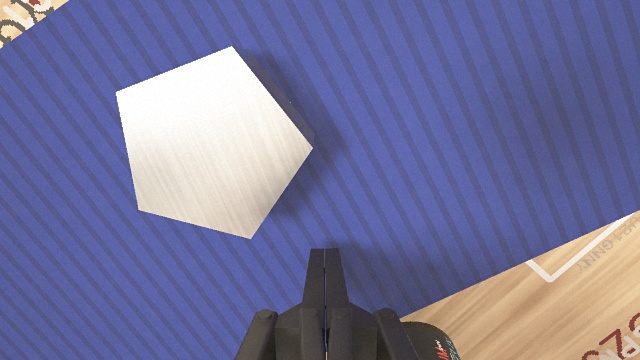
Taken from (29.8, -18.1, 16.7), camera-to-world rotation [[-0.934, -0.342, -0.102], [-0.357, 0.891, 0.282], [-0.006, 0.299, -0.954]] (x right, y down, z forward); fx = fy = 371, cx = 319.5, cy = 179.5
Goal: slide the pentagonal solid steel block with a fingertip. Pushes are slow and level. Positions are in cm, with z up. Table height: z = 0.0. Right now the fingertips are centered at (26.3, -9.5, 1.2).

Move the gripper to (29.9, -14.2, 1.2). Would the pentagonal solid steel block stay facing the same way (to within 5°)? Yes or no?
No
